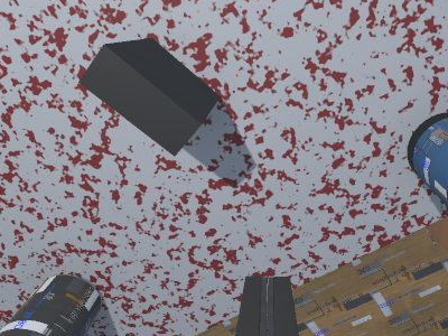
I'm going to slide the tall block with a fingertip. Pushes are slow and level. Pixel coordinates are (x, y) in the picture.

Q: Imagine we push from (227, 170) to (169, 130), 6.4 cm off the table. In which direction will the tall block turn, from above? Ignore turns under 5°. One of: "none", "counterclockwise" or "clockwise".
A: clockwise
